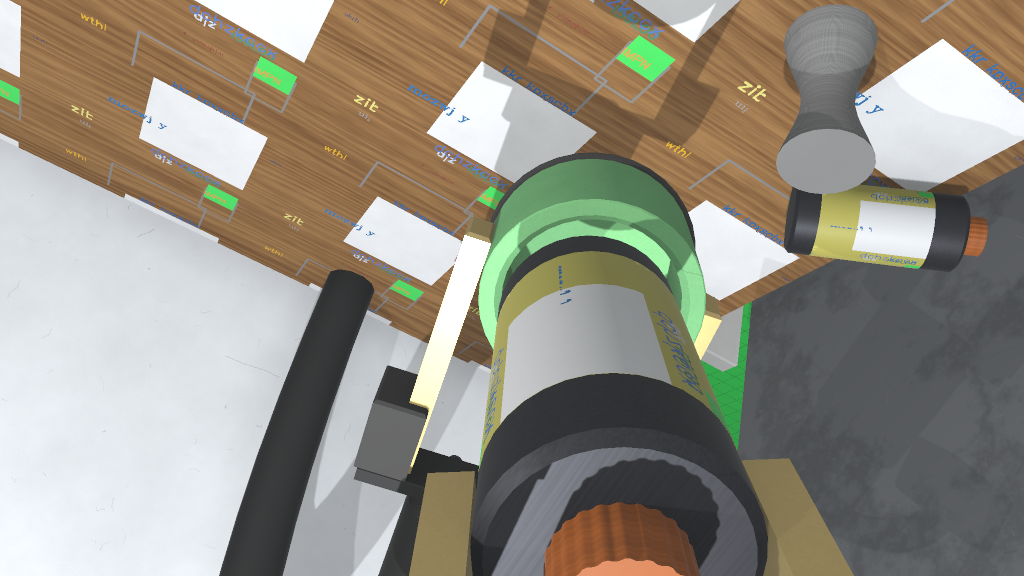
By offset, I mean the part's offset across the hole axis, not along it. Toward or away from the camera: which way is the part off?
Toward the camera
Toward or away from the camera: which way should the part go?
Away from the camera
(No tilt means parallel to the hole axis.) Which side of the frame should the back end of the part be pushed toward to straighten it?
Left
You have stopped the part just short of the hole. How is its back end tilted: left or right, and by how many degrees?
Right, 3°
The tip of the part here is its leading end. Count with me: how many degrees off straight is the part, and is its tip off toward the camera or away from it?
6 degrees, away from the camera.
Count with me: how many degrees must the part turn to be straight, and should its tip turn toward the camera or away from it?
6 degrees, toward the camera.
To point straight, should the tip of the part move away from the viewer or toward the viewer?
toward
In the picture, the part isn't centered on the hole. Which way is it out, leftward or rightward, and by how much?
Leftward, 1.4 mm
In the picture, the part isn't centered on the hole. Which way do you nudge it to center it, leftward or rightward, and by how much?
Rightward, 1.4 mm
